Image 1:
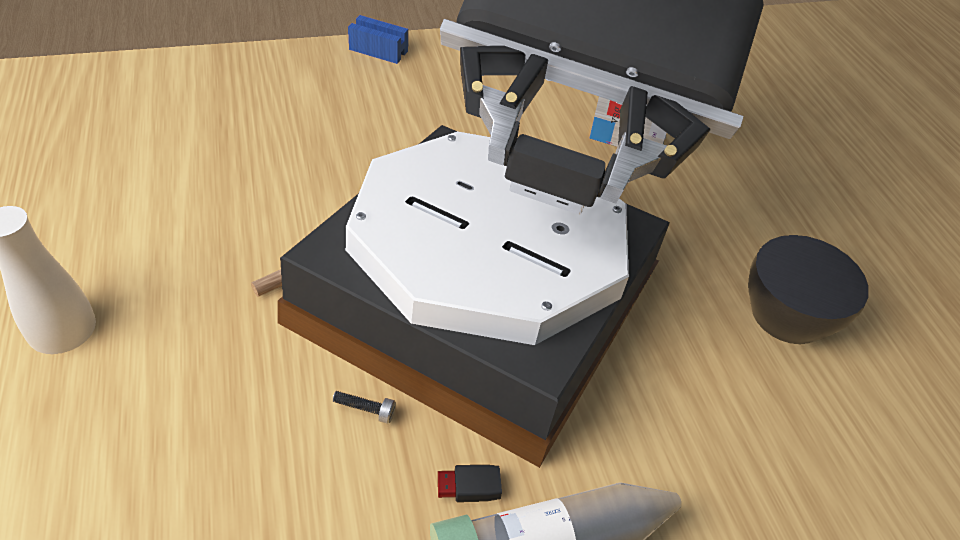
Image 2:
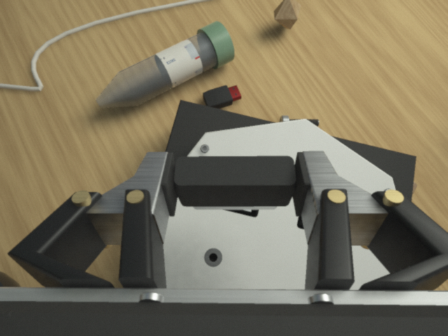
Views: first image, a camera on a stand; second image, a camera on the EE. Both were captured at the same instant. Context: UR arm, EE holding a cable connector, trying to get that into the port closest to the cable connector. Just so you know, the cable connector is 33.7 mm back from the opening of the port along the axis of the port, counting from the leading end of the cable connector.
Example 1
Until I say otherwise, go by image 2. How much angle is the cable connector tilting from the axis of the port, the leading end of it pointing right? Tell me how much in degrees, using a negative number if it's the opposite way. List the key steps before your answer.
Leading end at (234, 202)
20 mm back along its center line: (234, 182)
If it were straight, that would be at (238, 196)
The difference has a component of 4.0 px left
At about 2.91 px/mm, that's 4.0 / 2.91 = 1.4 mm
Its back end leans asin(1.4 / 20) = 4° that way, so its leading end points right
Final answer: 4
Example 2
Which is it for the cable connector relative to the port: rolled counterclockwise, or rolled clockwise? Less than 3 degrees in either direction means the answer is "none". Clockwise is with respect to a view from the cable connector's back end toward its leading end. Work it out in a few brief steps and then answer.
Across its leading end, its midline runs from (193, 202) to (276, 202)
Matched to the port, that would run from (194, 193) to (276, 211)
So it's rolled about 13° counterclockwise
Final answer: Counterclockwise
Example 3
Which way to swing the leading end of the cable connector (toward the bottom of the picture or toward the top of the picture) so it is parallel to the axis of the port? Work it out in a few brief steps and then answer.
Leading end at (234, 202)
20 mm back along its center line: (234, 182)
If it were straight, that would be at (238, 196)
The difference has a component of 14.4 px toward the top of the picture
At about 2.89 px/mm, that's 14.4 / 2.89 = 5.0 mm
Its back end leans asin(5.0 / 20) = 14° that way, so its leading end points toward the bottom of the picture
Final answer: Up
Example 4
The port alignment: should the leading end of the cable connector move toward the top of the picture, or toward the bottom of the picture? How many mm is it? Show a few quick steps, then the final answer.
Leading end at (234, 202), port at (226, 203)
Gap along the axis ≈ 33.7 mm
Pushed straight in, it lands at (230, 209)
Its miss has a component of 5.4 px toward the bottom of the picture
Scale that way ≈ 1.94 px/mm
Offset = 5.4 / 1.94 = 2.8 mm
Final answer: 2.8 mm up
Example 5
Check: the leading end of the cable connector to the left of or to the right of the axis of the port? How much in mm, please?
2.1 mm right
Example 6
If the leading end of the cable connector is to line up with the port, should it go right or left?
Left
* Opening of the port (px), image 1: (536, 258)
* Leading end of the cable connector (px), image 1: (546, 198)
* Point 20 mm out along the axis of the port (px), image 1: (543, 226)
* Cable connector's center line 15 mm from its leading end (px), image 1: (553, 177)
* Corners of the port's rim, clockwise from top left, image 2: (195, 189), (260, 205), (257, 218), (191, 202)
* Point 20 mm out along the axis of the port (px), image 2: (227, 199)
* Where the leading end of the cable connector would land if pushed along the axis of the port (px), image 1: (533, 253)
